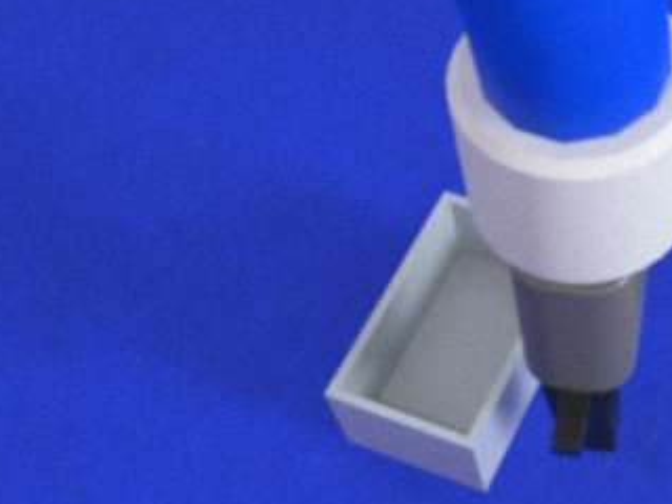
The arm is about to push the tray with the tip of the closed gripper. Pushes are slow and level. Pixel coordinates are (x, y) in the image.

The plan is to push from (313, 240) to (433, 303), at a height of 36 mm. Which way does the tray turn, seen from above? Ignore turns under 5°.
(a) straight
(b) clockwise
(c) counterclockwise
a
